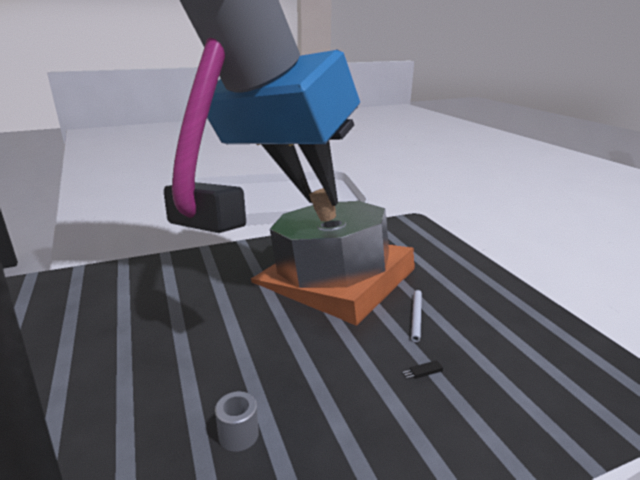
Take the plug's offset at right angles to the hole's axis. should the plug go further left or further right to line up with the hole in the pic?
further right
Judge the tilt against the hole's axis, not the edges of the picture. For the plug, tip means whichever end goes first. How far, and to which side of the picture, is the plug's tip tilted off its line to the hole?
9° to the right
